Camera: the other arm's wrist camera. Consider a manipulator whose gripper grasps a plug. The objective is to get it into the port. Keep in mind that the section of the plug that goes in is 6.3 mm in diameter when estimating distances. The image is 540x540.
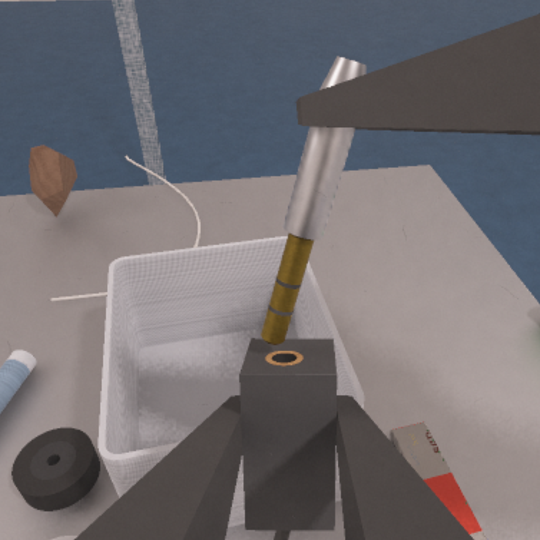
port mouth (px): [284, 357]
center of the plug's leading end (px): [271, 340]
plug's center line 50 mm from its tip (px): [327, 147]
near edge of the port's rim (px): [284, 363]
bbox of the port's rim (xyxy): [271, 353, 297, 363]
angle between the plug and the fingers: 67°
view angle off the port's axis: 67°
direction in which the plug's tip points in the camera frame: [-0.27, 0.89, 0.38]
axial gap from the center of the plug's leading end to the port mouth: 4.2 mm
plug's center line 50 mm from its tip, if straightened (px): [267, 137]
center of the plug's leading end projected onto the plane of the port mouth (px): [272, 355]

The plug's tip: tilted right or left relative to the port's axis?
left

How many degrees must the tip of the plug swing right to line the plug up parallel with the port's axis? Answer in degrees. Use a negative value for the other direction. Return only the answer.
15

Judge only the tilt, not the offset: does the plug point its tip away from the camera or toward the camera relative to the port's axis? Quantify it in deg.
away, 8°

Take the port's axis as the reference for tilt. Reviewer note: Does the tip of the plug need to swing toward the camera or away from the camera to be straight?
The tip needs to swing 8° toward the camera.
